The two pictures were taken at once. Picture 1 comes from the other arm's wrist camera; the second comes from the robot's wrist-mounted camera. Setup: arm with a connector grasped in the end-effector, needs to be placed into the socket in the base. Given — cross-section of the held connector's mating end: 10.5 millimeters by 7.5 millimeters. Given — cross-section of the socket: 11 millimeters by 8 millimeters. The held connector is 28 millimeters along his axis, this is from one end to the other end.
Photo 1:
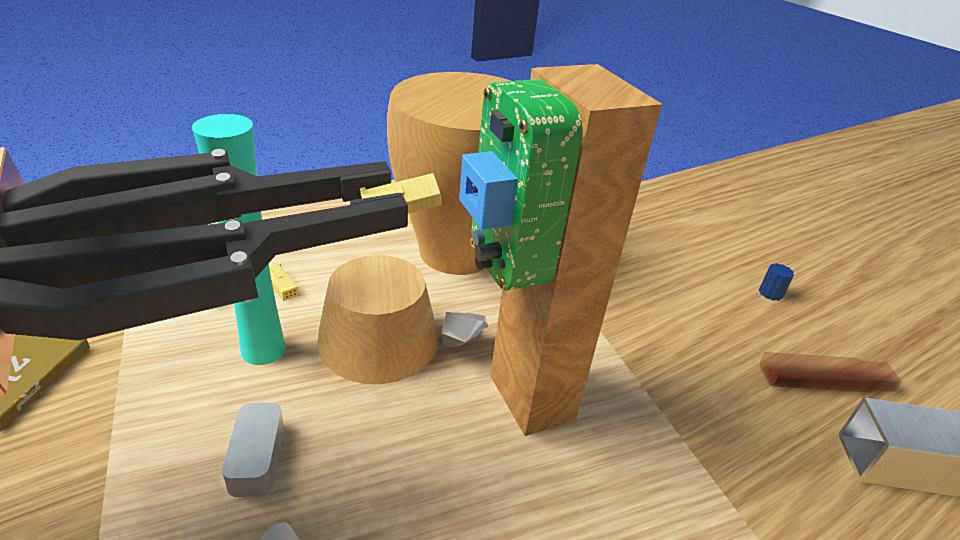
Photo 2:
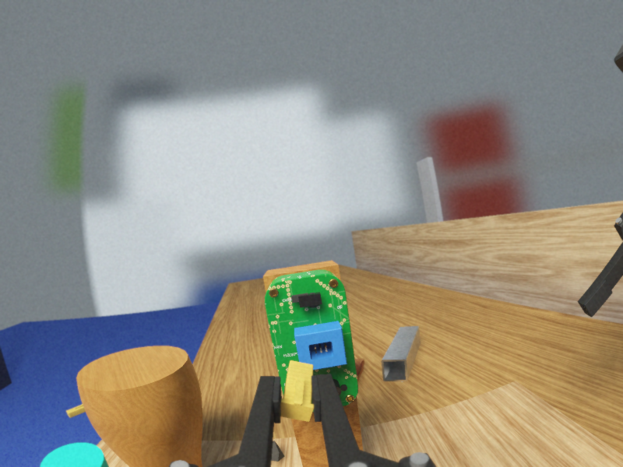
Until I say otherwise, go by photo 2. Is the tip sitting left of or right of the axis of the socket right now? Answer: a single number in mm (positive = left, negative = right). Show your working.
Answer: Tip at x=300, y=368, socket at x=321, y=350
Gap along the axis ≈ 9.1 mm
Pushed straight in, it lands at x=299, y=360
Its miss has a component of 22.6 px left
Scale that way ≈ 2.13 px/mm
Offset = 22.6 / 2.13 = 10.6 mm
So: +10.6
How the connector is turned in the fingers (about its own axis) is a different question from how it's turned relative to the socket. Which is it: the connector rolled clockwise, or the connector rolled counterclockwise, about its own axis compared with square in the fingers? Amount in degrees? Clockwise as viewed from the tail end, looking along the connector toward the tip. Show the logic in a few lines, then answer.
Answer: Across its tip, its midline runs from x=288, y=366 to x=311, y=370
Square in the fingers, that would run from x=288, y=368 to x=312, y=368
So it's rolled about 12° clockwise
So: Clockwise, 12°
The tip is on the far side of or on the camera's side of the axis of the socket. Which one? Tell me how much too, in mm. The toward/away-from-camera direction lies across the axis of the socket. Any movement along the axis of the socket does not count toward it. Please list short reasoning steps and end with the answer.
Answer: Photo 2: tip at x=300, y=368, socket at x=321, y=350
Photo 1: tip at x=437, y=189, socket at x=471, y=191
Let g be the gap along the axis, d the offset away from photo 2's camera, and s the offset to the right in photo 2
s ≈ -10.6 mm
In photo 2 it looks 5.8 mm out along the axis: 0.38 g + 0.92 d + 0.09 s = 5.8
In photo 1 it looks 12.5 mm out along the axis: 0.93 g + 0.2 d - 0.31 s = 12.5
Solving: g = 9.1 mm, d = 3.6 mm
So: Far side, 3.6 mm
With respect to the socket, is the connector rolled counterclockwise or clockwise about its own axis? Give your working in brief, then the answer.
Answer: Across its tip, its midline runs from x=288, y=366 to x=311, y=370
Matched to the socket, that would run from x=288, y=369 to x=312, y=367
So it's rolled about 21° clockwise
So: Clockwise
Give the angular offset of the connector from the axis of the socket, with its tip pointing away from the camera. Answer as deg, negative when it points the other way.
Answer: -12
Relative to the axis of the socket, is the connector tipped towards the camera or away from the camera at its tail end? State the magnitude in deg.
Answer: Away, 12°
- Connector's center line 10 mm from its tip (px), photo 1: x=411, y=195
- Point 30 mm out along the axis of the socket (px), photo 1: x=392, y=202
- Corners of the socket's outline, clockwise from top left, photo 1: x=466, y=175, x=478, y=189, x=476, y=208, x=465, y=194
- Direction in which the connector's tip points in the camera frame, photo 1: [0.96, -0.26, 0.14]
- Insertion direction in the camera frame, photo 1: [0.92, -0.17, 0.36]
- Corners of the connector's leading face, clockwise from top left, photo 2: x=290, y=359, x=313, y=364, x=310, y=376, x=287, y=372
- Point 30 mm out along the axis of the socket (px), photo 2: x=328, y=378
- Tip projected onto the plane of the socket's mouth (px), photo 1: x=460, y=186
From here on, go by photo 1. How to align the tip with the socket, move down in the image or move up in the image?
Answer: Down
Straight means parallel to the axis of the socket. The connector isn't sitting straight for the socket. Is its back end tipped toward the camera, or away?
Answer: Away
